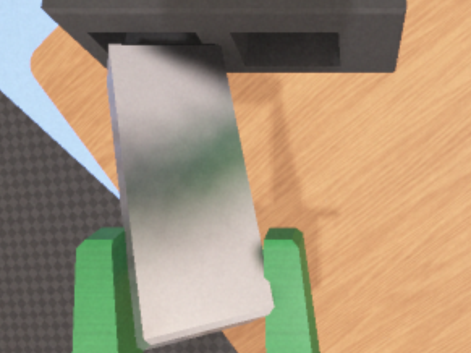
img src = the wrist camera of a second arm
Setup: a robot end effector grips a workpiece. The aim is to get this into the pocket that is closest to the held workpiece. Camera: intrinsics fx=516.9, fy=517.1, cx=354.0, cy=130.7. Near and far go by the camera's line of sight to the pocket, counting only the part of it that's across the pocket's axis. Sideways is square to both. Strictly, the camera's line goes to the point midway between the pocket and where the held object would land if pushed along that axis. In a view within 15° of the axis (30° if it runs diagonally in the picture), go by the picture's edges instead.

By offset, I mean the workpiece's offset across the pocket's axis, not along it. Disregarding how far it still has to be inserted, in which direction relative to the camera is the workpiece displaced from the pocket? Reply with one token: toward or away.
toward

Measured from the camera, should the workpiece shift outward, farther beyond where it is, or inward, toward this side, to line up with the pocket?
Outward

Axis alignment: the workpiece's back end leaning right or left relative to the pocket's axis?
Right

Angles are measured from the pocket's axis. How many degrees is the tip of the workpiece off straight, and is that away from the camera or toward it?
7.8°, away from the camera

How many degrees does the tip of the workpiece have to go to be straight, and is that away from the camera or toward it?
7.8°, toward the camera

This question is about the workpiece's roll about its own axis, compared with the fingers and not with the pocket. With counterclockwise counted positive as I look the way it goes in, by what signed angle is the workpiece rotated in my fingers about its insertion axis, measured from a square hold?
-25.9°

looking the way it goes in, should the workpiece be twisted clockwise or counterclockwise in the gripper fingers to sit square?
counterclockwise

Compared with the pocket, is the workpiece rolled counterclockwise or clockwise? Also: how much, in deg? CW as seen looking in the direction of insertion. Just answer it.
Clockwise, 25.6°

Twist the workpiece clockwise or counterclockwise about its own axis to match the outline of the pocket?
Counterclockwise

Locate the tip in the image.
(162, 61)

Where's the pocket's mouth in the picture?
(156, 50)

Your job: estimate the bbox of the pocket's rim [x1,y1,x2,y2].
[87, 32, 216, 66]

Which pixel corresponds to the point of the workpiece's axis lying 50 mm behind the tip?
(200, 301)

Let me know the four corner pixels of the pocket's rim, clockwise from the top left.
(87, 32), (196, 32), (216, 66), (121, 66)

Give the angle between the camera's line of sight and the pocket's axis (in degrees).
65.2°

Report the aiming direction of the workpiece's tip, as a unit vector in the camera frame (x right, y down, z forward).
[-0.26, -0.91, 0.33]

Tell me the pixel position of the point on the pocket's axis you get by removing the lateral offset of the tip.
(154, 64)

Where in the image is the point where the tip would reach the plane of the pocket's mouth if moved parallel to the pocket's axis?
(164, 47)

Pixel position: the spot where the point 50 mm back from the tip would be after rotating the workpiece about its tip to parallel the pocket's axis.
(131, 311)
